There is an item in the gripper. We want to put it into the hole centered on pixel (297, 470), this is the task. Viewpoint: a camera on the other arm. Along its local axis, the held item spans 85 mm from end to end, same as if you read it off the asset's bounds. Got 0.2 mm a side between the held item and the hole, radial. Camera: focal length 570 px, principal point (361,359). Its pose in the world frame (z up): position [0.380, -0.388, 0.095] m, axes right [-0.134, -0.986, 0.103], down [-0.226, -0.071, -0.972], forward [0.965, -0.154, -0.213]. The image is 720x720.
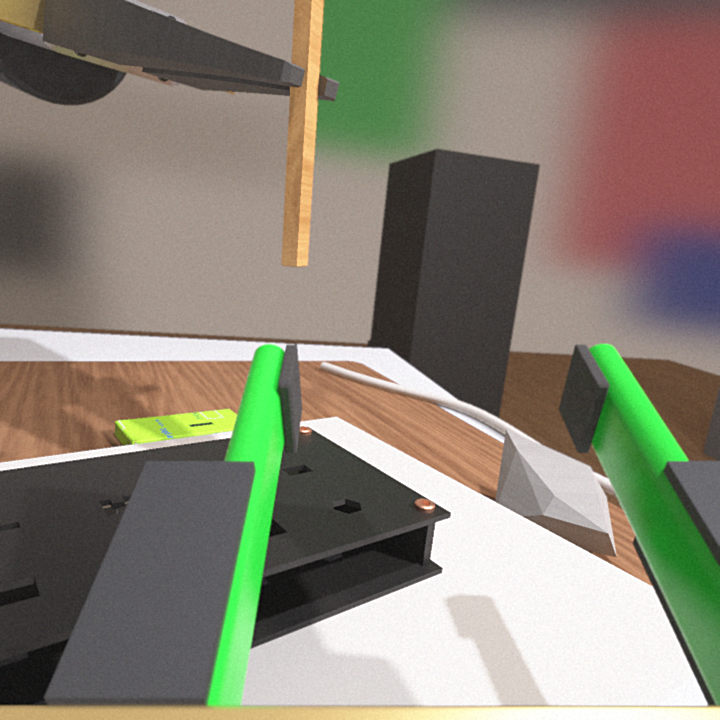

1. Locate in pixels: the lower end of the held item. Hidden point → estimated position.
(294,266)
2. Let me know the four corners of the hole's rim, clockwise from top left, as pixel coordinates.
(281,469), (304,464), (313,471), (290,475)
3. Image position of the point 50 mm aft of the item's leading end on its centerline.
(304,93)
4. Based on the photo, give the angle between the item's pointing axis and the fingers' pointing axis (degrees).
76°
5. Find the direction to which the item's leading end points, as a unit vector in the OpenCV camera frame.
[-0.08, 0.97, 0.23]
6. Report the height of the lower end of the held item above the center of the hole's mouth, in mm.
63.6 mm
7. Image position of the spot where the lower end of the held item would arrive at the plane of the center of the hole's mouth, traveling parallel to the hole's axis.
(279,456)
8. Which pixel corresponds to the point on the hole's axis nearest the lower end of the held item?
(314,270)
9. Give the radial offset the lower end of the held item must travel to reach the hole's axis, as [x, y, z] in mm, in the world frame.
[-10.7, -5.7, 0.0]
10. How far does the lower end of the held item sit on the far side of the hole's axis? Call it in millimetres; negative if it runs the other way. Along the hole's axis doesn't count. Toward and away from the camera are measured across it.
10.5
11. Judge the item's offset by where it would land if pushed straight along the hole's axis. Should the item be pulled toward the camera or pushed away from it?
pulled
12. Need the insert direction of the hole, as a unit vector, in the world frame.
[0.00, 0.00, -1.00]
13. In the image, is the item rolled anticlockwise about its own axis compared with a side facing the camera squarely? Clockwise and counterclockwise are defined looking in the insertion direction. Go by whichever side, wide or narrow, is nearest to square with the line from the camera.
no
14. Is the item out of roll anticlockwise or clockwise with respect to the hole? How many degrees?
anticlockwise, 34°
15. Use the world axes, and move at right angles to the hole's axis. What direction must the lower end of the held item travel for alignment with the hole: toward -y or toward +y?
-y
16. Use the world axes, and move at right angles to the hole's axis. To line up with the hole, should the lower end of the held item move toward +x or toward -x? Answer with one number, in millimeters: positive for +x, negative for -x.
-10.7
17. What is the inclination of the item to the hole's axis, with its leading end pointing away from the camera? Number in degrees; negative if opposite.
1
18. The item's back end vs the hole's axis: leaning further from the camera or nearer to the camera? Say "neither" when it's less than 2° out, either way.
neither
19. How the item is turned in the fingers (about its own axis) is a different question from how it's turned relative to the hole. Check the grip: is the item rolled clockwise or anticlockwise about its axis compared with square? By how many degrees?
anticlockwise, 22°
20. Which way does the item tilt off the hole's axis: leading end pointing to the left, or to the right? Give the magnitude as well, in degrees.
right, 1°
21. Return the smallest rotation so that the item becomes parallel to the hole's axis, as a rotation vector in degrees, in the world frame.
[1, 1, 0]
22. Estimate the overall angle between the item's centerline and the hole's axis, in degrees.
1°
